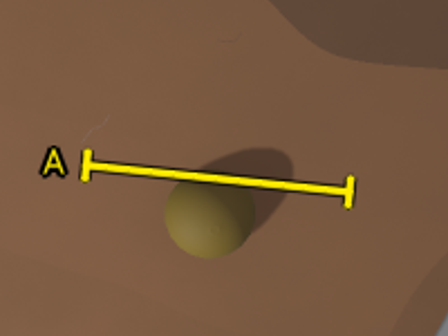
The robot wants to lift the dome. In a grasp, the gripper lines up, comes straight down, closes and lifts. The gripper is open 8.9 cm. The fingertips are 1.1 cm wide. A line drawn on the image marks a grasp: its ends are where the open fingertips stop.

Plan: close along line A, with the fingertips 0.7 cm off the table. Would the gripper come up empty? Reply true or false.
true
